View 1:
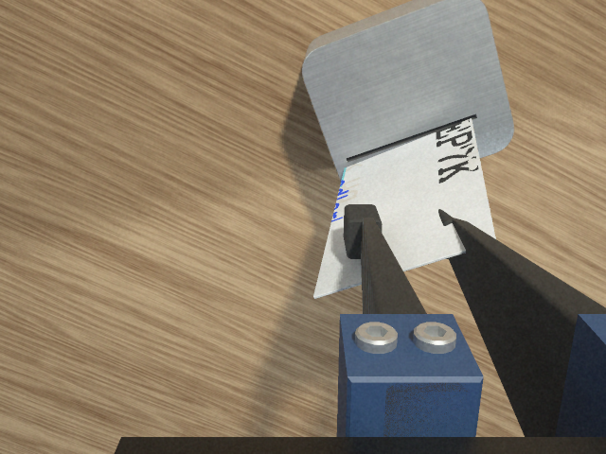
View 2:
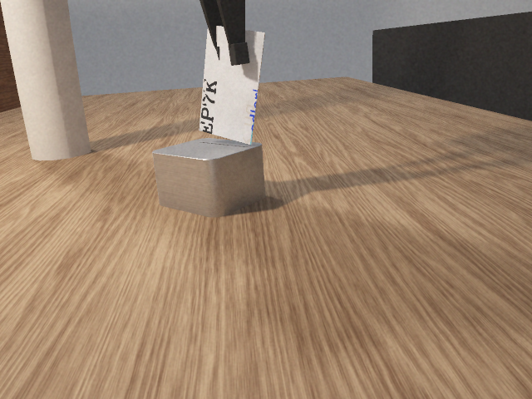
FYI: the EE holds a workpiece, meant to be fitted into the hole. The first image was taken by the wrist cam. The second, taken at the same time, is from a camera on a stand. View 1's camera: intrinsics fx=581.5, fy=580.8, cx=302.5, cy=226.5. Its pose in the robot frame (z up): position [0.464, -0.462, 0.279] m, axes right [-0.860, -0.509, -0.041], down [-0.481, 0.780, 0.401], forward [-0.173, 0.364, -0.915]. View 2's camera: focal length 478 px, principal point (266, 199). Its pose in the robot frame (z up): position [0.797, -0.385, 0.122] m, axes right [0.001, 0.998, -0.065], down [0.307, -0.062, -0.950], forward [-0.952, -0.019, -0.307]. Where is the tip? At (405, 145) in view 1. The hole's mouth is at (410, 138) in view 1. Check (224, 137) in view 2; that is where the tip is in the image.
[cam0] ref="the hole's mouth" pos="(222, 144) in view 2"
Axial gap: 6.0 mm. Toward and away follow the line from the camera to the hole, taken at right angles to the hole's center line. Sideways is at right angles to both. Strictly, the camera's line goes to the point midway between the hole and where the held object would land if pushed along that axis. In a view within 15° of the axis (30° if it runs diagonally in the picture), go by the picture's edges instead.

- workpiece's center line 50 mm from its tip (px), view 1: (402, 207)
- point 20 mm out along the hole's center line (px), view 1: (417, 152)
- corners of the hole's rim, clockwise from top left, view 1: (347, 158), (474, 114), (475, 118), (348, 161)
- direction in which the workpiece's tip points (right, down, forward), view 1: [0.17, -0.53, 0.83]
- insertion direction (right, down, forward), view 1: [0.04, -0.40, 0.92]
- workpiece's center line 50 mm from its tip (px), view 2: (230, 76)
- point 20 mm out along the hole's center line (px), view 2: (220, 120)
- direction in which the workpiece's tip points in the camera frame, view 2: [-0.13, 0.93, 0.34]
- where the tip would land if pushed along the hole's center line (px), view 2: (225, 144)
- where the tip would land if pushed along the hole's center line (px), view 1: (403, 141)
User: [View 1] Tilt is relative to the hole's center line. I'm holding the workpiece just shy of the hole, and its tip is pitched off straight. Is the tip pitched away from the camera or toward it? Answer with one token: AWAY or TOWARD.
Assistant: TOWARD
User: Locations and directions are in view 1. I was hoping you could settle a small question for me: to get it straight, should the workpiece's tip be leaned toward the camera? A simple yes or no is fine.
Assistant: No
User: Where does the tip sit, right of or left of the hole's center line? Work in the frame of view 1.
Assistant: left
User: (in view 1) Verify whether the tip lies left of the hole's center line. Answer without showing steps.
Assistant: yes
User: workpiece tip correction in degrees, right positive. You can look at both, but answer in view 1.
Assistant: -10
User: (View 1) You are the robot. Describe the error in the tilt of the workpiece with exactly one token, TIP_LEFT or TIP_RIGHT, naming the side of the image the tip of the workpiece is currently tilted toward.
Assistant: TIP_RIGHT
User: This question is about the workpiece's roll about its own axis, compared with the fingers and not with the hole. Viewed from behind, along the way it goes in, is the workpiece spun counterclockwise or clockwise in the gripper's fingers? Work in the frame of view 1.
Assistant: counterclockwise
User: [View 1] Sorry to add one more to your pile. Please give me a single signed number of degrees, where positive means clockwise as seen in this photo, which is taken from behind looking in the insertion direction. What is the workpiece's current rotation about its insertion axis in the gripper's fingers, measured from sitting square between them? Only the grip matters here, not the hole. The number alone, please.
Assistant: -28
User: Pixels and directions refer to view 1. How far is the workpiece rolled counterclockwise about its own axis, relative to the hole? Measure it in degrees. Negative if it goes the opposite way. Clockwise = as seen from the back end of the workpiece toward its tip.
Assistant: 6
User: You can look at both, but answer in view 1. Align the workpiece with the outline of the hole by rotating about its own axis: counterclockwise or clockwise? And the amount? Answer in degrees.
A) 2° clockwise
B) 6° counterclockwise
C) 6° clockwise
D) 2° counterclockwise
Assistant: C
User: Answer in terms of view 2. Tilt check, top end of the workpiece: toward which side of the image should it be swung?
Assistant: Left
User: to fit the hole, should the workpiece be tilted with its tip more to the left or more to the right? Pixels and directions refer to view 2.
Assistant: right
